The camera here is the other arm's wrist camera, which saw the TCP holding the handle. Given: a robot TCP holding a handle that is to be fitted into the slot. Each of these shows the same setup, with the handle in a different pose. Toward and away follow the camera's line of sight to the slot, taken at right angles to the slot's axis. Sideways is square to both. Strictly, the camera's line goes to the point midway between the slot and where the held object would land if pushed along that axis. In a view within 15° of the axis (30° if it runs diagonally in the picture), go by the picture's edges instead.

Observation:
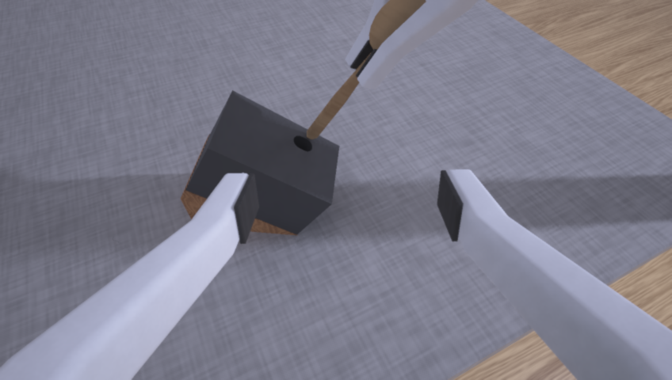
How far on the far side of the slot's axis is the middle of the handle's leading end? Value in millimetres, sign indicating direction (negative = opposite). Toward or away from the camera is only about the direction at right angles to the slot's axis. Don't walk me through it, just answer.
11
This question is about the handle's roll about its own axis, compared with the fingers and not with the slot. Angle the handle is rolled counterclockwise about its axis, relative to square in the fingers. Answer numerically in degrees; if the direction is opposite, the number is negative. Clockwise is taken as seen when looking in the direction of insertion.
-29
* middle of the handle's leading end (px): (309, 136)
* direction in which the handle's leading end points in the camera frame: [-0.51, 0.49, 0.71]

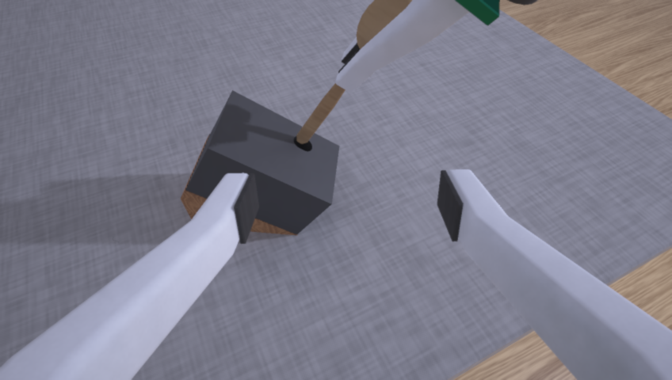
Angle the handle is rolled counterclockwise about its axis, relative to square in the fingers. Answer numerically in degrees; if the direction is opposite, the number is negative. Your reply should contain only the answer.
-6
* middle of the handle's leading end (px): (300, 141)
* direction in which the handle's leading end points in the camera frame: [-0.49, 0.49, 0.72]

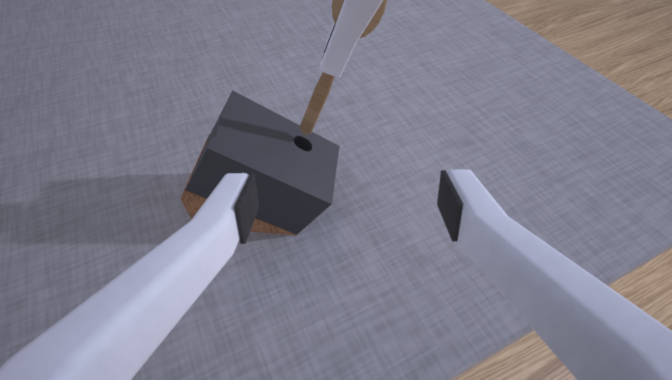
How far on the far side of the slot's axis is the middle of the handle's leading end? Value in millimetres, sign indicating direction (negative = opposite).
0
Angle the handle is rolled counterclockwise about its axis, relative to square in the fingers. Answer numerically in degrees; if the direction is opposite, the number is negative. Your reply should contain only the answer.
-16
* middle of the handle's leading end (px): (304, 132)
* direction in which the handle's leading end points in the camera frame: [-0.32, 0.47, 0.83]

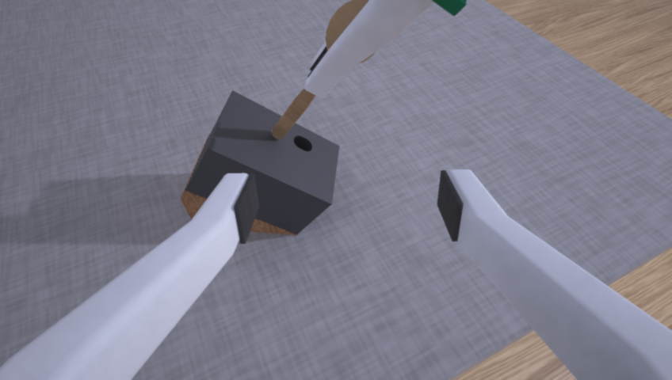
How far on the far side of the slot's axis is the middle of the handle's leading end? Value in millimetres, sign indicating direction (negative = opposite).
-12
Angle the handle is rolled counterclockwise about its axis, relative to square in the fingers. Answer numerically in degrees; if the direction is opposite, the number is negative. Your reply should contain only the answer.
-15
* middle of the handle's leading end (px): (276, 135)
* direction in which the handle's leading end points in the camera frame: [-0.48, 0.35, 0.80]

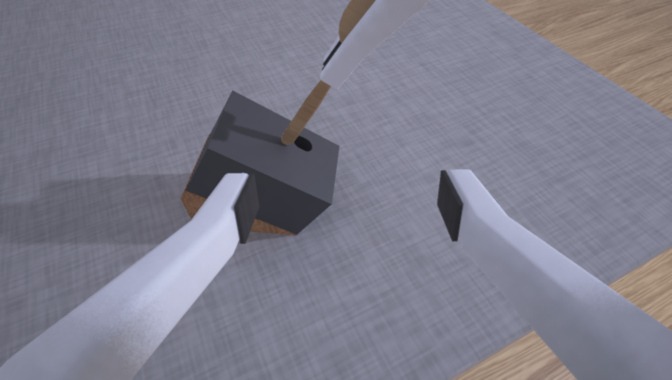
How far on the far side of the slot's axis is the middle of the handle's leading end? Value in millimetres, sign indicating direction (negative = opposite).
-12
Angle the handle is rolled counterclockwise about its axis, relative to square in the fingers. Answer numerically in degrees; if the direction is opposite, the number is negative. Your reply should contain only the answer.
0
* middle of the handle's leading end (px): (285, 142)
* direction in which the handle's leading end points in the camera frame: [-0.50, 0.50, 0.71]

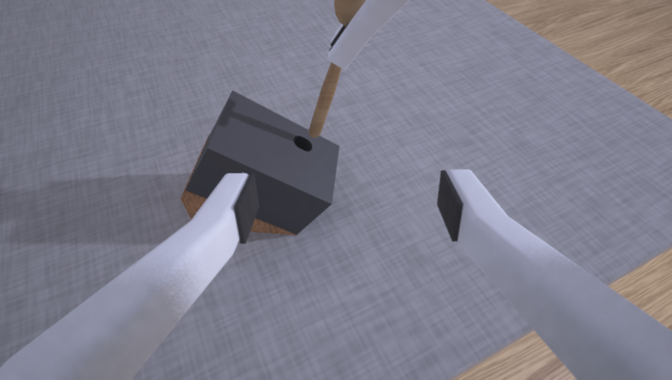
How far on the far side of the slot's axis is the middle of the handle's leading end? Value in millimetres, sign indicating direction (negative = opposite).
4
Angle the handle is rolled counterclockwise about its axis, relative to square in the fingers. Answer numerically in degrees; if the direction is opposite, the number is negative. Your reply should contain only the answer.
22
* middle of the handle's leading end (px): (313, 135)
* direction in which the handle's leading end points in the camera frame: [-0.27, 0.60, 0.75]

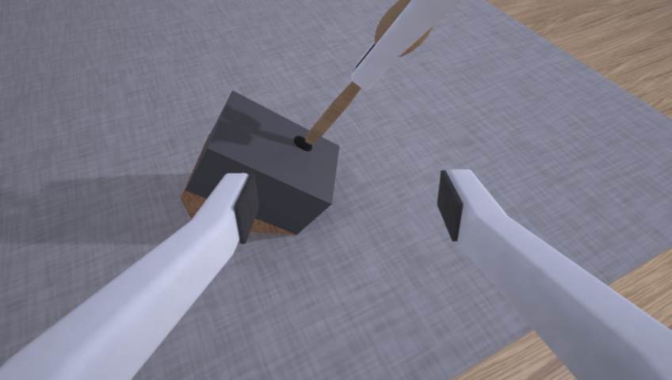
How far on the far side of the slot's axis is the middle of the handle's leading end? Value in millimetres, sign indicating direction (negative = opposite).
0
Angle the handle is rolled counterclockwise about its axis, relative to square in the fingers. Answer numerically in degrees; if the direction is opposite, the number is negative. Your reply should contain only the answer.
11
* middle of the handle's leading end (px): (308, 141)
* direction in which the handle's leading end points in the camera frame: [-0.53, 0.48, 0.70]

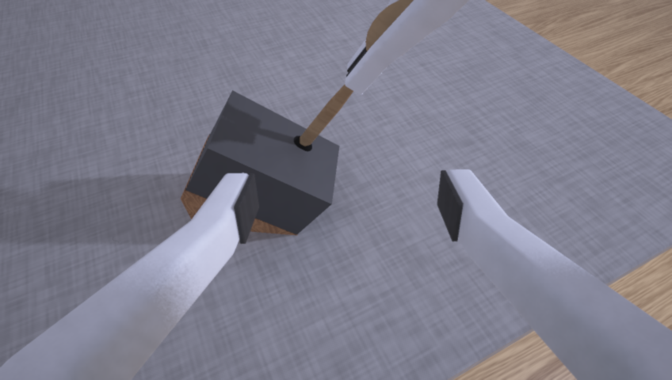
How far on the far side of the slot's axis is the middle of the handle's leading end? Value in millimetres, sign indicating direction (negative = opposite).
0
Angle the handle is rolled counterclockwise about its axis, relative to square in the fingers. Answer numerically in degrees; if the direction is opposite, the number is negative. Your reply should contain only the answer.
0
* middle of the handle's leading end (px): (303, 143)
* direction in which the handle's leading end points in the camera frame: [-0.53, 0.48, 0.70]
